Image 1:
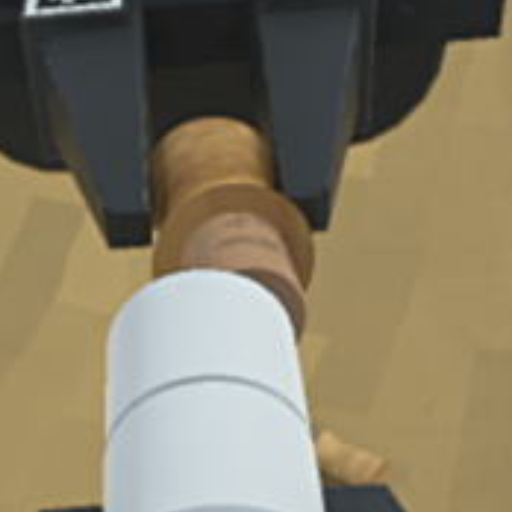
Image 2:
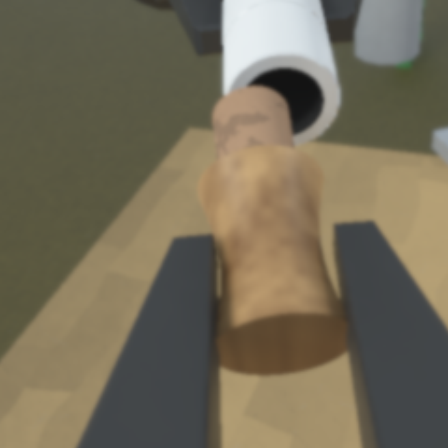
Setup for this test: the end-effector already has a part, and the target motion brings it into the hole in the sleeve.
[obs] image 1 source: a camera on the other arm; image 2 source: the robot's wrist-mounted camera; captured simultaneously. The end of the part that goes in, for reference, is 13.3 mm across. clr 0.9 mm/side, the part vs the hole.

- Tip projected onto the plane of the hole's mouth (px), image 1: [252, 337]
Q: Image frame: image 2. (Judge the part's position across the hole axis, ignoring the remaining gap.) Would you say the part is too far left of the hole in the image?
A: Yes
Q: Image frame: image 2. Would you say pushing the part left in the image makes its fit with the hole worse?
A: Yes
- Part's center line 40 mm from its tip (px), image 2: [279, 316]
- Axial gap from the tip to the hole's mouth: 3 mm
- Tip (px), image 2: [250, 112]
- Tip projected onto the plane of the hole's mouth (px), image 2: [249, 102]
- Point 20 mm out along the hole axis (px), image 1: [192, 248]
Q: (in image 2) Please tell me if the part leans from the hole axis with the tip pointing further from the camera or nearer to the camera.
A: Nearer
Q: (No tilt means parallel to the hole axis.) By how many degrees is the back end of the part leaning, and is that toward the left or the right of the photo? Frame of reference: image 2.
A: 3°, toward the right.
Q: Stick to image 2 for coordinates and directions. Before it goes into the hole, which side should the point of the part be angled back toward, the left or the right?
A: It should be angled back toward the right.
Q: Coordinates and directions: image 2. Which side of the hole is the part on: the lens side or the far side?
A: the lens side
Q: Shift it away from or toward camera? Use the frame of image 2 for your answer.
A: Away
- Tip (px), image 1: [250, 320]
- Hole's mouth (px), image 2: [282, 104]
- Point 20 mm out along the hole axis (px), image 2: [291, 177]
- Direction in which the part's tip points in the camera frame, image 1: [0.06, 0.56, -0.83]
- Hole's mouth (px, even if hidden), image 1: [200, 347]
